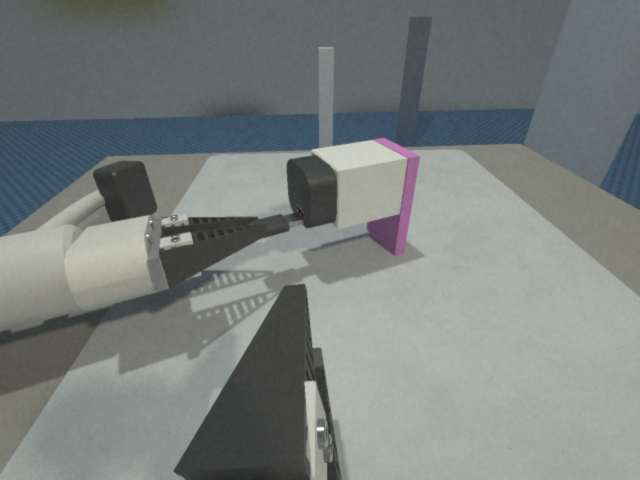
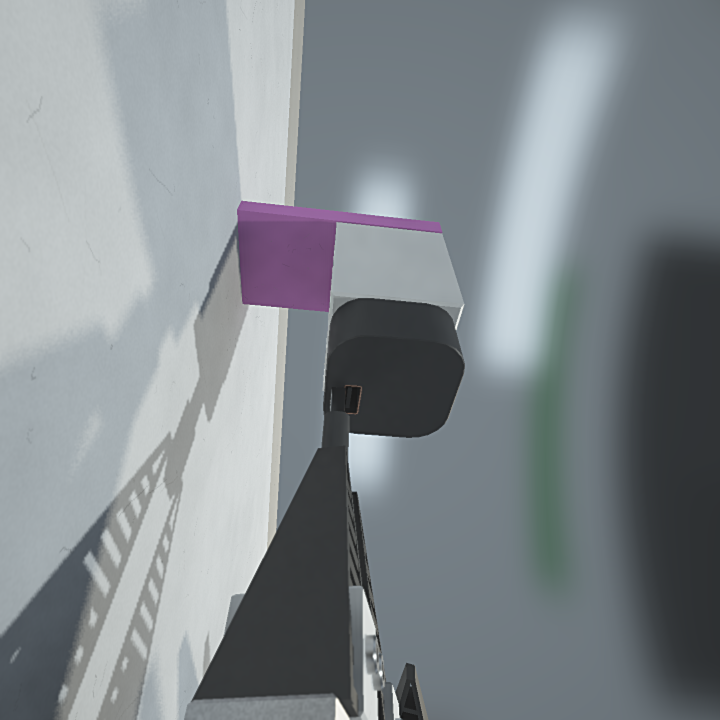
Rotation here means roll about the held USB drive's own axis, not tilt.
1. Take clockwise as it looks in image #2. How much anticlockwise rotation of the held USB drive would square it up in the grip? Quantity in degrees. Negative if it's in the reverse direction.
14
